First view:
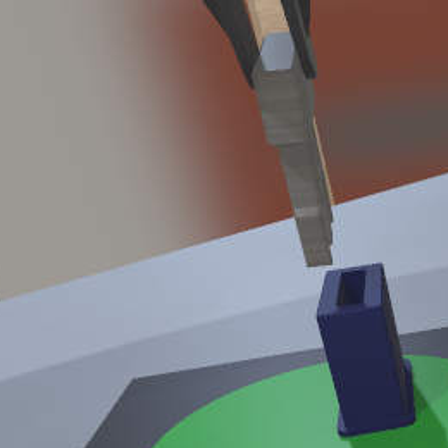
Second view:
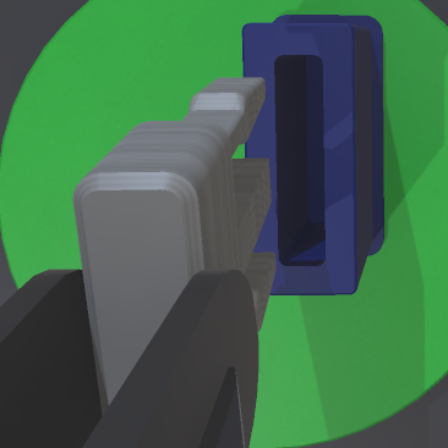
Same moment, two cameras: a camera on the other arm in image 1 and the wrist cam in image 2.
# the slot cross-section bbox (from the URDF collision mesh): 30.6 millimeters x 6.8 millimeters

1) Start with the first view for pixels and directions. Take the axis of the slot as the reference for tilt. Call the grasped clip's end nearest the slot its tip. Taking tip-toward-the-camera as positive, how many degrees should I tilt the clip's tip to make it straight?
12 degrees
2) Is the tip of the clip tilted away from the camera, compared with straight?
Yes
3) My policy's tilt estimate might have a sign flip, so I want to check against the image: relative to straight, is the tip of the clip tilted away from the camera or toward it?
The tip is tilted away from the camera.
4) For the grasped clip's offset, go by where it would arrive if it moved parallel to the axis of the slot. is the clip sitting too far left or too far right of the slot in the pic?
too far left
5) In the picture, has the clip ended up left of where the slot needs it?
Yes
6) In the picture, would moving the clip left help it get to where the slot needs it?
No
